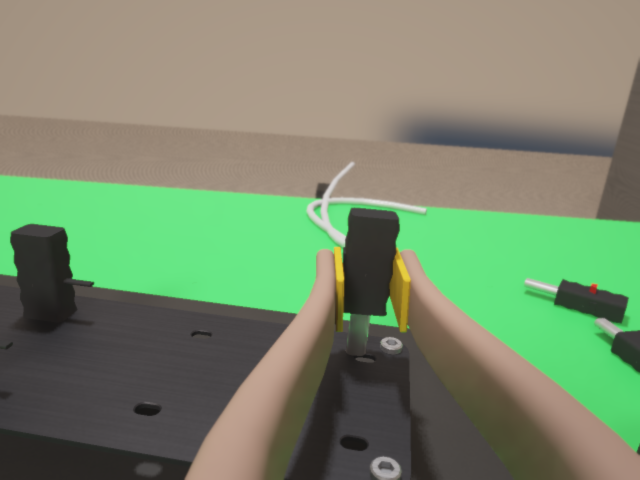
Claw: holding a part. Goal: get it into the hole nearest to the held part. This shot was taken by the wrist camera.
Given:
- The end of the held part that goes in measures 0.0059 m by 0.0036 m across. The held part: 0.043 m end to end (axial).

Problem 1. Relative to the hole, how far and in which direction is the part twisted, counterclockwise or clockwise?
It's twisted 9° counterclockwise.

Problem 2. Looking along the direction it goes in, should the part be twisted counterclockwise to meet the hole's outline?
No.

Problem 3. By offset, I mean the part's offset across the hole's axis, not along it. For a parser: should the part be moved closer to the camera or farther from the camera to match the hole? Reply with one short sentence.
It should be moved closer to the camera.

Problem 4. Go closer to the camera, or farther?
Closer.

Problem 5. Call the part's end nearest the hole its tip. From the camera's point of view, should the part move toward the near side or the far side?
Toward the near side.

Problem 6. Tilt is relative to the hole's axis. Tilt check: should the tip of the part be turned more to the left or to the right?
right

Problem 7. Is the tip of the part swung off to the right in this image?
No.

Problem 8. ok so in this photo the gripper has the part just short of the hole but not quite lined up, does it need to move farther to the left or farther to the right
farther to the right

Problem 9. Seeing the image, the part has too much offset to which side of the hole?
The left

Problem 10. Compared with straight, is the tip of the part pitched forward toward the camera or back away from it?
The tip is pitched forward toward the camera.

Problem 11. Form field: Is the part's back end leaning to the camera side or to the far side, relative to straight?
The back end leans 2° to the far side.

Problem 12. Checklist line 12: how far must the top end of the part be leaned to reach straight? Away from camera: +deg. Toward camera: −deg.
-2°
